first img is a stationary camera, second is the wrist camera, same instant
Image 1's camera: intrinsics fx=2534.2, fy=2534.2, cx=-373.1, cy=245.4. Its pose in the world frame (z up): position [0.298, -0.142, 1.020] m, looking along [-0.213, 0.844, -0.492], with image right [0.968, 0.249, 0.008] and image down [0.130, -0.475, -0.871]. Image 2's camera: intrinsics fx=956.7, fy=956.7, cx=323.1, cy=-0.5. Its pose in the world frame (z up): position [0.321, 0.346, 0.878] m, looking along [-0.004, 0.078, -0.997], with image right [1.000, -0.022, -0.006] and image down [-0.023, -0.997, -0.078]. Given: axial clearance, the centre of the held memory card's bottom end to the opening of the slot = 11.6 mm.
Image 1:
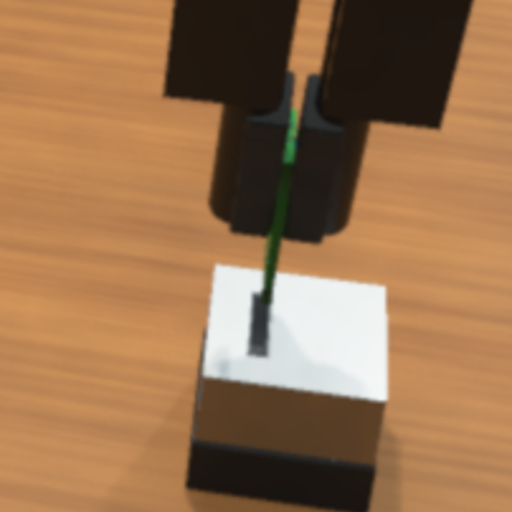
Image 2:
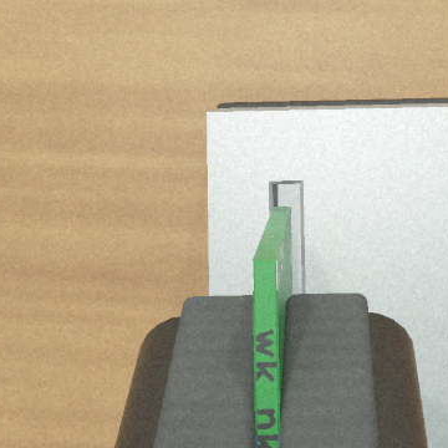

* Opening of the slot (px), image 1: (260, 323)
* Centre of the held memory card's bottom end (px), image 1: (267, 276)
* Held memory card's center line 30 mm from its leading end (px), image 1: (288, 144)
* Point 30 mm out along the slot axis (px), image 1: (280, 194)
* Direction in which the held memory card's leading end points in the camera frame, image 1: [-0.01, 0.87, 0.50]
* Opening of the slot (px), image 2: (287, 284)
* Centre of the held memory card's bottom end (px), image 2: (284, 310)
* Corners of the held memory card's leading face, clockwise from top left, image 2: (273, 206), (291, 206), (295, 416), (276, 417)
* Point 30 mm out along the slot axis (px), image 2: (274, 352)
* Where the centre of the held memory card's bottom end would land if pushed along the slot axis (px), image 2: (288, 288)
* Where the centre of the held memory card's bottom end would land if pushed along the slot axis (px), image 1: (260, 325)
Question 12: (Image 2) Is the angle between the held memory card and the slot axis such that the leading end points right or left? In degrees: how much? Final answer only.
0°
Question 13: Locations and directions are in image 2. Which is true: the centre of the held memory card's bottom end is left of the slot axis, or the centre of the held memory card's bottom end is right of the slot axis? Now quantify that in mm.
0.0 mm
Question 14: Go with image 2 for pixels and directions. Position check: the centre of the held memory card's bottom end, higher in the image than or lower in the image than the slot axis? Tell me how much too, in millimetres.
Lower, 0.5 mm
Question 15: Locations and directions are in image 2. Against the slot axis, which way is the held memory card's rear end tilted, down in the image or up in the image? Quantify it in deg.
0°
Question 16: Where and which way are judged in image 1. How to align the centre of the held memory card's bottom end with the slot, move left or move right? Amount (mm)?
Left, 0.1 mm
